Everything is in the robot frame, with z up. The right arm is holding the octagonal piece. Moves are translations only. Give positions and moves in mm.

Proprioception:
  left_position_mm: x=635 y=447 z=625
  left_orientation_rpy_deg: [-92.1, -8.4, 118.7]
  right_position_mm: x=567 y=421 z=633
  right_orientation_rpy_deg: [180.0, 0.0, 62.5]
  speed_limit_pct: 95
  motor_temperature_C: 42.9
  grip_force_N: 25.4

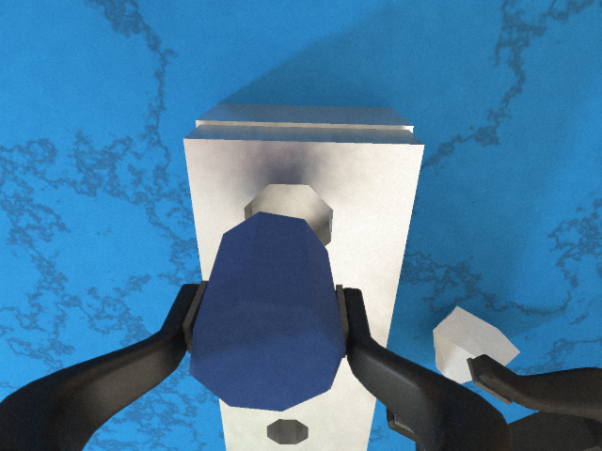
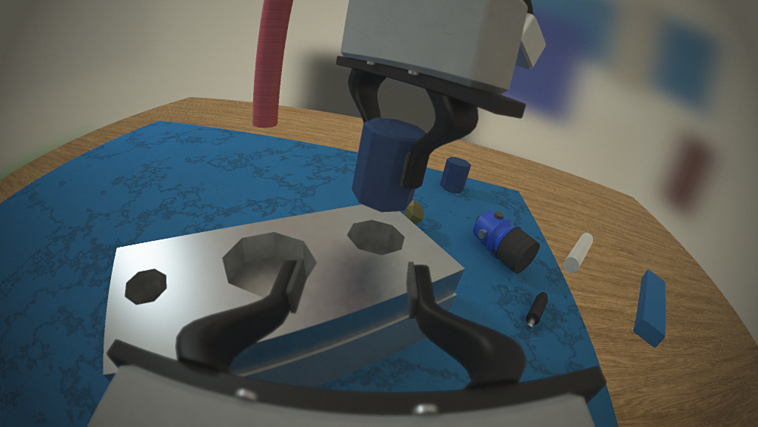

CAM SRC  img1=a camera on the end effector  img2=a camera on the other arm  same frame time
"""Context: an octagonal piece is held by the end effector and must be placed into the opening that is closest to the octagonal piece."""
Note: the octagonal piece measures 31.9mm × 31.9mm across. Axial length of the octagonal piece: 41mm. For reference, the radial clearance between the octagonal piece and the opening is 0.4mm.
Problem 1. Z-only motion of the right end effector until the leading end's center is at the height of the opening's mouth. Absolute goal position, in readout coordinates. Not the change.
x=567 y=421 z=609
